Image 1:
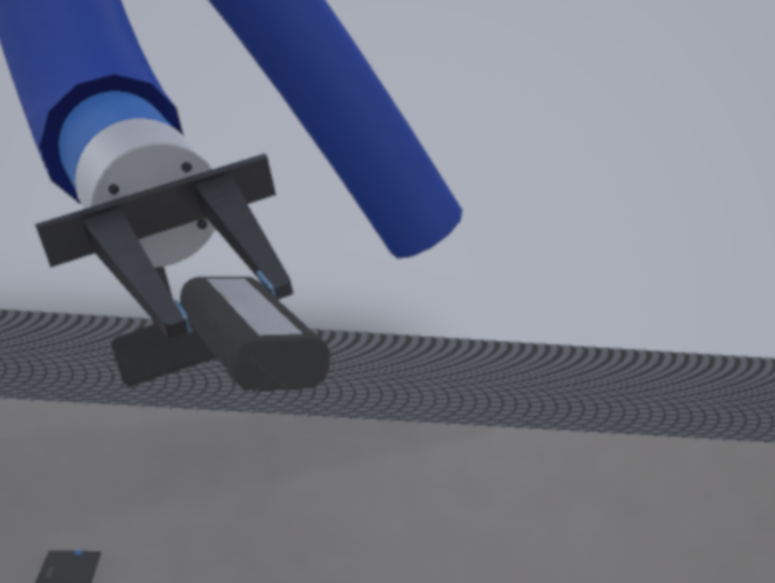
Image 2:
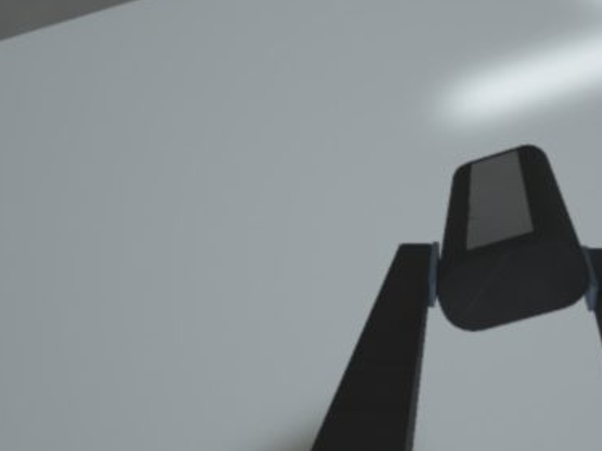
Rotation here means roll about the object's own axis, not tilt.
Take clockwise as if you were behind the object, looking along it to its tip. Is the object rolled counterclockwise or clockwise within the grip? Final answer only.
Counterclockwise
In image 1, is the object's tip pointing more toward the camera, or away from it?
Toward
